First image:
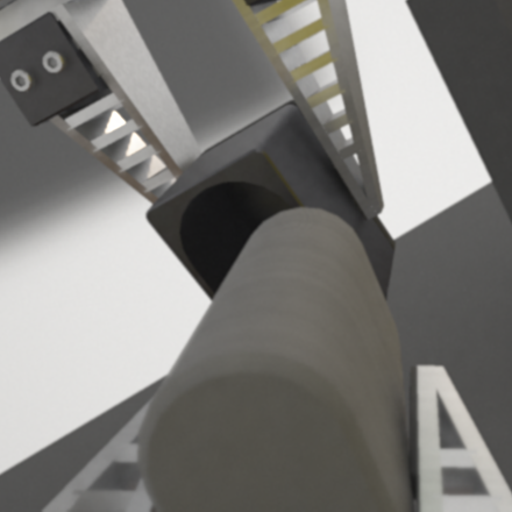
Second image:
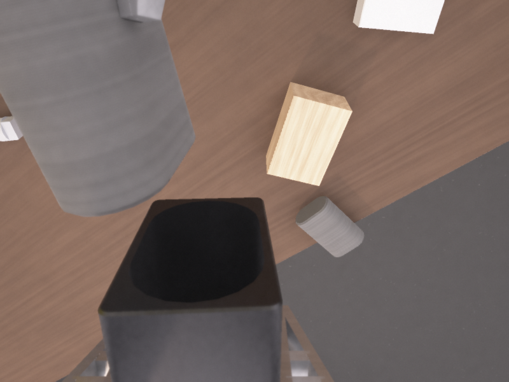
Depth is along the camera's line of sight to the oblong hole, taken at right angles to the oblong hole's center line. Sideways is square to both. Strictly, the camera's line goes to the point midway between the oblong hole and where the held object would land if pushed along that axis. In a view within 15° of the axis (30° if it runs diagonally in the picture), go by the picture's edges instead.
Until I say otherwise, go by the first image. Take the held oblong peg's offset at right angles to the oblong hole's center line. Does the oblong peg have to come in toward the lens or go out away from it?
out

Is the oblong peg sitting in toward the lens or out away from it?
in

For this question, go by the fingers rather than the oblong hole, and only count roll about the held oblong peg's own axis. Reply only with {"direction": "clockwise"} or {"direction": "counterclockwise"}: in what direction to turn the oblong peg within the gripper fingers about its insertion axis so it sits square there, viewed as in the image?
{"direction": "clockwise"}

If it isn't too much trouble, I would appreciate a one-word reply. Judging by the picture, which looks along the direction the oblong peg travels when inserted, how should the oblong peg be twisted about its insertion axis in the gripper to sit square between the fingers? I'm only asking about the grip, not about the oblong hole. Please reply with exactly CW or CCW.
CW

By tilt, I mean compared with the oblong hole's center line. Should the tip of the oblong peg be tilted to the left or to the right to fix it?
The tip should be tilted to the right.

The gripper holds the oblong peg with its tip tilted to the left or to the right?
The tip is tilted to the left.

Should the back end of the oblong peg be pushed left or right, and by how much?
Left, 1.7°

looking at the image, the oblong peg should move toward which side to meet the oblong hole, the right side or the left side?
the left side

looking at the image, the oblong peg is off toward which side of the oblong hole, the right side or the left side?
the right side

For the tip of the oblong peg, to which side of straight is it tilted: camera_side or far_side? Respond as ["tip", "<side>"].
["tip", "far_side"]

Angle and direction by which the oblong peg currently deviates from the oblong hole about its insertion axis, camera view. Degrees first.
9.9° clockwise

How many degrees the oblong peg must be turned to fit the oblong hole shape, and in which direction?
9.9° counterclockwise

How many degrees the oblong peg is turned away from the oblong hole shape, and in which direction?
9.9° clockwise
